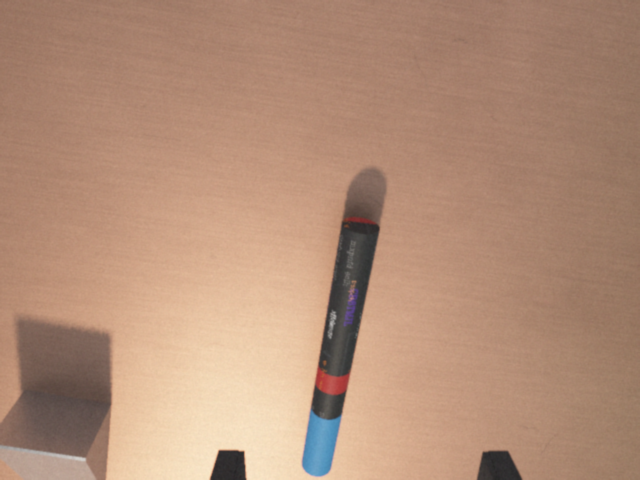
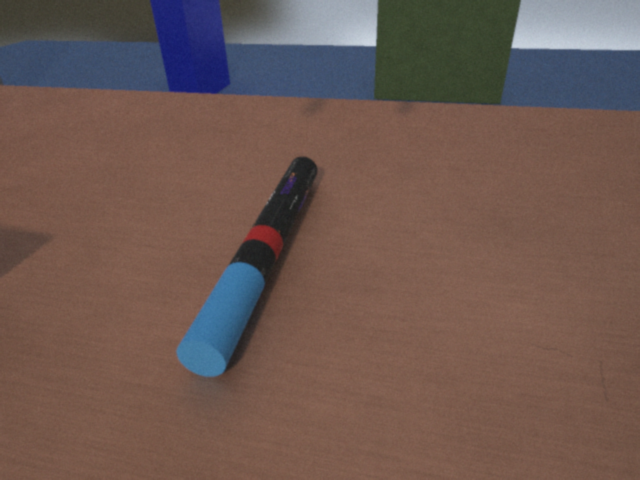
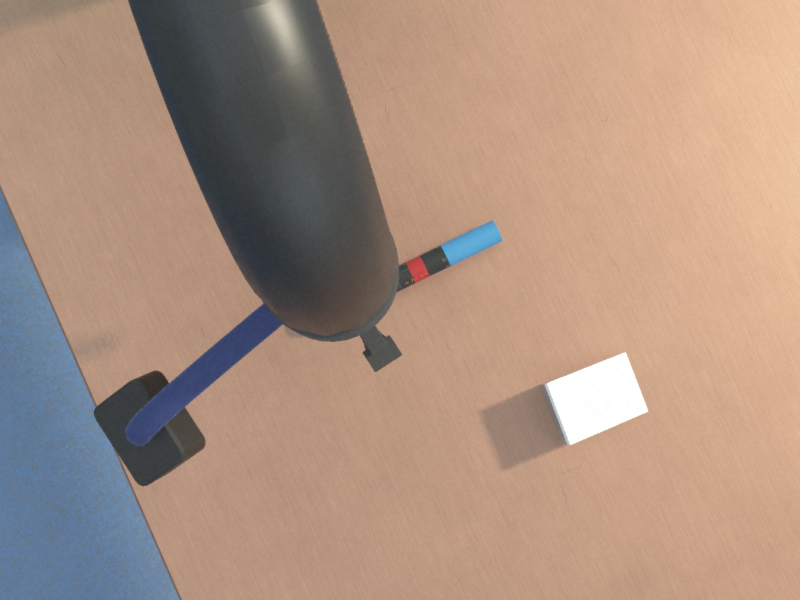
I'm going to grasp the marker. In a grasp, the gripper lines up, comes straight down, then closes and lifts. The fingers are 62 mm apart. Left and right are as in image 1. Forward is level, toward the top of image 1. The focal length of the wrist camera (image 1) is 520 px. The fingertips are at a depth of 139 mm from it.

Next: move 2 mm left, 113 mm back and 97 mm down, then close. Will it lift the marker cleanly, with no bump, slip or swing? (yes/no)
yes

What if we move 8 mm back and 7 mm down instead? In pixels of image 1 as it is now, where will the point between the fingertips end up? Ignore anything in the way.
[359, 463]

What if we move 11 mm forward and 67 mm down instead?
[349, 295]

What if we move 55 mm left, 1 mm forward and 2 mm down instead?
[156, 457]
